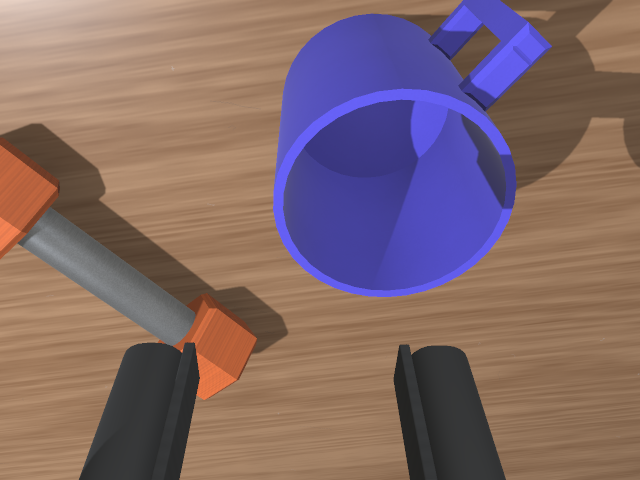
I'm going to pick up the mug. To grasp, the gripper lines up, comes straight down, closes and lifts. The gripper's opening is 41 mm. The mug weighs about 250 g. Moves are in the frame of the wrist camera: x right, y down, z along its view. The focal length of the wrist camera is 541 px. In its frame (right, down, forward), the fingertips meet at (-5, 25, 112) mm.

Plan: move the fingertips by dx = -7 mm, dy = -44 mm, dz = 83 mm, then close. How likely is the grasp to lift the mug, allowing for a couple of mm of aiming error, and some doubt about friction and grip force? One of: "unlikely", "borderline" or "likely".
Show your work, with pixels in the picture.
Open fingertips: (230, 184) and (344, 186)
Their height above the table: 86 mm
Way in: clear.
The fingers overlap it by 9 mm from their tips.
Width at the pads: 3 mm
Once gripped, the pads press on it head-on.
Weight: about 250 g
Center of mass: (386, 129), 44 mm horizontally from the middle of where it's gripped
The pads can hold that.
Answer: likely

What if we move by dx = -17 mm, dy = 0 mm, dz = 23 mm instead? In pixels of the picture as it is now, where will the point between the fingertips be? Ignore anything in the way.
(232, 339)

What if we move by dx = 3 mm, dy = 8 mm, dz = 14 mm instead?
(312, 381)

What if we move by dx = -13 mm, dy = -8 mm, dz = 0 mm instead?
(233, 321)

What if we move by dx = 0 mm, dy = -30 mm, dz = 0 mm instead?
(297, 216)

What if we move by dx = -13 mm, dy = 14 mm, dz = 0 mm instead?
(235, 429)

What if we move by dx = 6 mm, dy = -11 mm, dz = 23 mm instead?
(326, 296)
